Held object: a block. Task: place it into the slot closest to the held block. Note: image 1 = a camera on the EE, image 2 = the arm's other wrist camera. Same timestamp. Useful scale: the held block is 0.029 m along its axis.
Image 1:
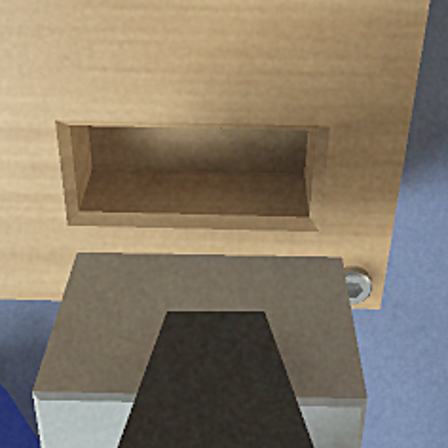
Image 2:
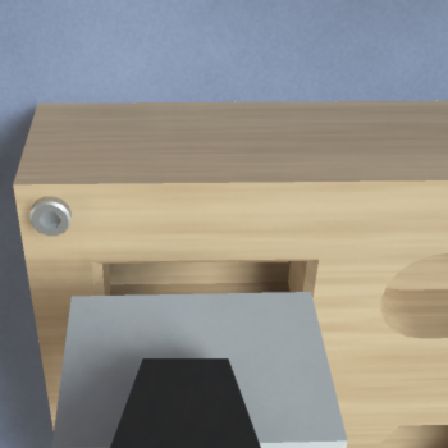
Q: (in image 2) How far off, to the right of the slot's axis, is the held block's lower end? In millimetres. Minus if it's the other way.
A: -2.5
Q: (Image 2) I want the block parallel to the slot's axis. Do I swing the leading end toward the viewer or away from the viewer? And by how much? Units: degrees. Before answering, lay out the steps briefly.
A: Leading end at [191, 326]
10 mm back along its center line: [193, 373]
If it were straight, that would be at [194, 370]
The difference has a component of 2.4 px away from the viewer
At about 4.87 px/mm, that's 2.4 / 4.87 = 0.5 mm
Its rear end leans asin(0.5 / 10) = 3° that way, so its leading end points toward the viewer
=> Away, 3°
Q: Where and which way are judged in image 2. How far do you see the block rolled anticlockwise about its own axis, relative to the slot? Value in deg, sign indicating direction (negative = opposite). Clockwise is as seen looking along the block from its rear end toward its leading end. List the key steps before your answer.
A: Across its leading end, its midline runs from [80, 328] to [301, 323]
Matched to the slot, that would run from [80, 327] to [301, 324]
So it's rolled about 0°
=> 0
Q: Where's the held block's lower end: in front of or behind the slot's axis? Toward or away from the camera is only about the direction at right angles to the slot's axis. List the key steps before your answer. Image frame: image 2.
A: Image 2: leading end at [191, 326], slot at [204, 301]
Image 1: leading end at [209, 295], slot at [192, 178]
Let g be the gap along the axis, d the offset away from image 2's camera, and s the offset to the right in image 2
s ≈ -2.5 mm
In image 2 it looks 3.7 mm out along the axis: 0.63 g + 0.78 d + 0.01 s = 3.7
In image 1 it looks 16.1 mm out along the axis: 0.51 g - 0.85 d + 0.15 s = 16.1
Solving: g = 17.2 mm, d = -9.1 mm
=> In front
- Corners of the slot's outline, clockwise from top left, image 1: [67, 130], [317, 135], [310, 222], [76, 217]
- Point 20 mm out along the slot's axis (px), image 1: [184, 255]
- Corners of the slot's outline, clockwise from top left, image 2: [101, 269], [308, 266], [299, 330], [107, 334]
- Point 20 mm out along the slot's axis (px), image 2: [211, 379]
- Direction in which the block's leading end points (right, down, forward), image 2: [-0.03, -0.67, 0.74]
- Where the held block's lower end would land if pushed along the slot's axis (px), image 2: [187, 262]
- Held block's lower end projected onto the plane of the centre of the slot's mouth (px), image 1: [213, 227]
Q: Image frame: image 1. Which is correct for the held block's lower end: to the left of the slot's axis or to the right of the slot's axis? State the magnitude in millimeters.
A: Right, 3.9 mm
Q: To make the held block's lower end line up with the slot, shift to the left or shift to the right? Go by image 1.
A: Left
